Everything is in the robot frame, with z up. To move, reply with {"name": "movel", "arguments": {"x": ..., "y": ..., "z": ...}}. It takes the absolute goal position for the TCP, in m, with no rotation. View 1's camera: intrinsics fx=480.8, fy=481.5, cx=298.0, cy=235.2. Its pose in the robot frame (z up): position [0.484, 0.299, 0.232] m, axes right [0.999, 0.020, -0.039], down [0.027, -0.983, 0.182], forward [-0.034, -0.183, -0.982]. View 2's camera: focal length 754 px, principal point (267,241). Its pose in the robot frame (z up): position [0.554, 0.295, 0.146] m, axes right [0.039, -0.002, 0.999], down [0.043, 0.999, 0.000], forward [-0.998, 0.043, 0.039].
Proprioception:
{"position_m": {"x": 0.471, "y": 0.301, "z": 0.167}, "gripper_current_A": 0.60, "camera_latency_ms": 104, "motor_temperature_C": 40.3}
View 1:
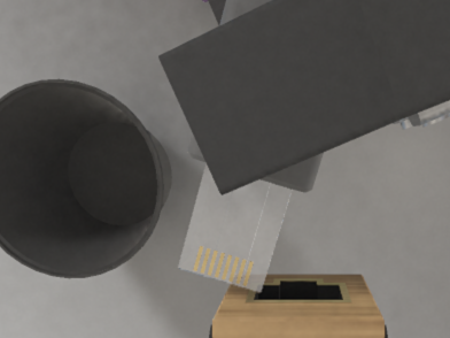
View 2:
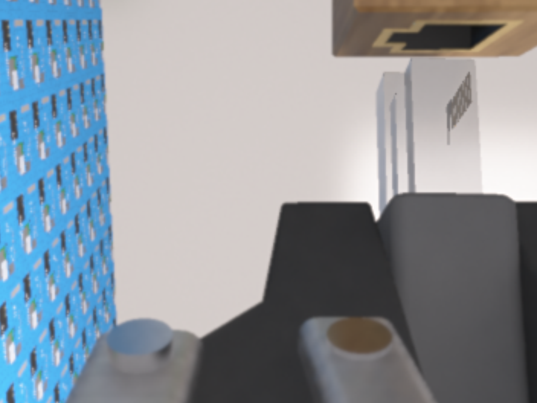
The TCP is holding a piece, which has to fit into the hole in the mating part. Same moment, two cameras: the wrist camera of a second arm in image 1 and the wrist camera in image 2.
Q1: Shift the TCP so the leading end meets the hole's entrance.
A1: {"name": "movel", "arguments": {"x": 0.482, "y": 0.299, "z": 0.166}}
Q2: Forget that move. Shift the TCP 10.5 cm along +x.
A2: {"name": "movel", "arguments": {"x": 0.576, "y": 0.301, "z": 0.167}}
